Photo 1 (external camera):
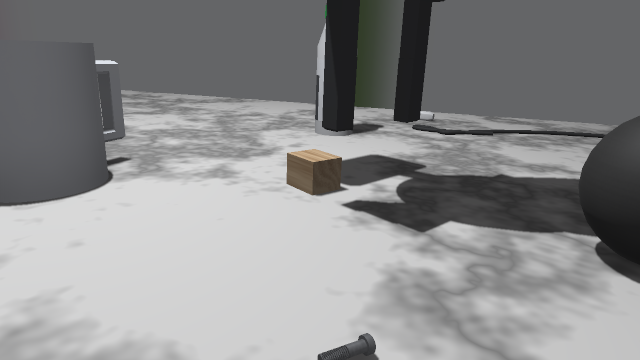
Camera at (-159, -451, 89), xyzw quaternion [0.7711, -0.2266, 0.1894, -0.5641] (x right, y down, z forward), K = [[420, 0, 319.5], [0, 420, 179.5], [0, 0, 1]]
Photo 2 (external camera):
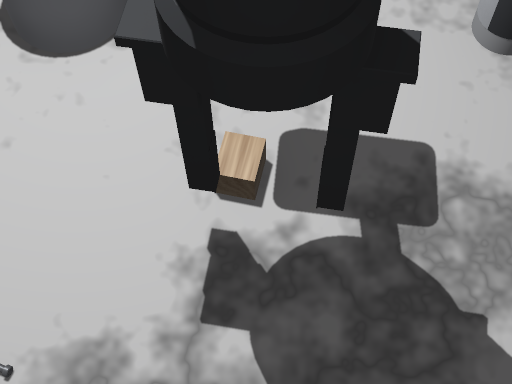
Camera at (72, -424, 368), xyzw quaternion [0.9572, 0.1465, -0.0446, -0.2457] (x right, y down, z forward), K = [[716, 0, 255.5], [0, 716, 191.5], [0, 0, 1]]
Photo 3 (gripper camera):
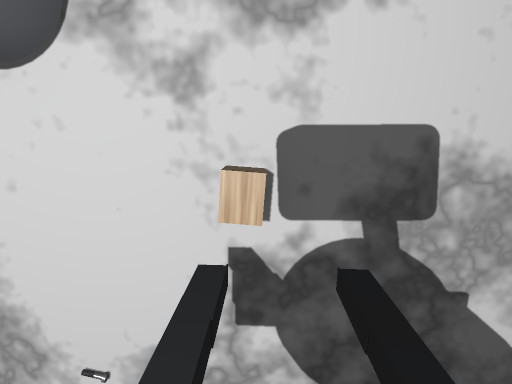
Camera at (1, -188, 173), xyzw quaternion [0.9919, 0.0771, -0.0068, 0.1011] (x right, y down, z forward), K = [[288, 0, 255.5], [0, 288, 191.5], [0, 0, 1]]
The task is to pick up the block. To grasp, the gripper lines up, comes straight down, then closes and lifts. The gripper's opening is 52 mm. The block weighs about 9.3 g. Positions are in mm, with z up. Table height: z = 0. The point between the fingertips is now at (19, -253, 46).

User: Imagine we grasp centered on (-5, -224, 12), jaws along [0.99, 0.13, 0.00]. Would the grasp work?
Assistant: Yes.
